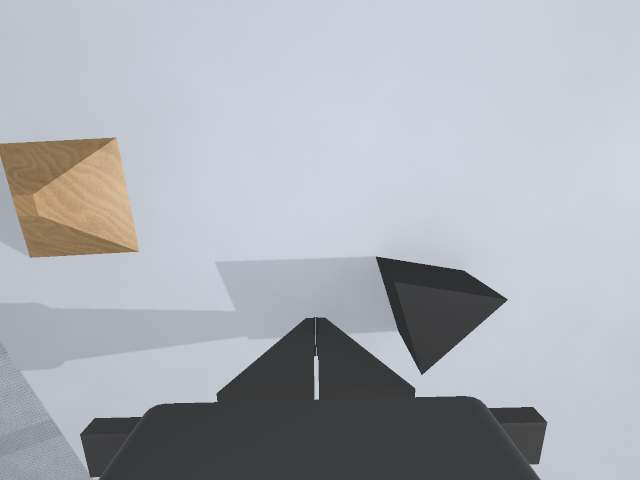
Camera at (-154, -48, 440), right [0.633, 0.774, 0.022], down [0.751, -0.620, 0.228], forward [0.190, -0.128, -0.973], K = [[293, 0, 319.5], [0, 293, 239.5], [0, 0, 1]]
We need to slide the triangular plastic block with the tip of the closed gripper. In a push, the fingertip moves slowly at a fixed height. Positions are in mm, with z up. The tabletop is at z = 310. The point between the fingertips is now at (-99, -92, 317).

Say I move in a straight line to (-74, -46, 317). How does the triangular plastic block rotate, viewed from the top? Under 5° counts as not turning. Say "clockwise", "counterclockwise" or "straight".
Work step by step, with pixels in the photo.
The push goes from (315, 326) to (428, 306).
In the photo, it goes mostly right.
The center of mass is at (425, 301). Projected to the push's height, it's at (417, 292).
The push's line passes below the center of mass.
Pushing right, below the center of mass, turns it counterclockwise.
Answer: counterclockwise

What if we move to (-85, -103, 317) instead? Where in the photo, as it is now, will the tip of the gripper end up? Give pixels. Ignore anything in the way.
(316, 361)

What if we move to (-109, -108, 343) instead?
(266, 370)

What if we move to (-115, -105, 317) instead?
(271, 318)
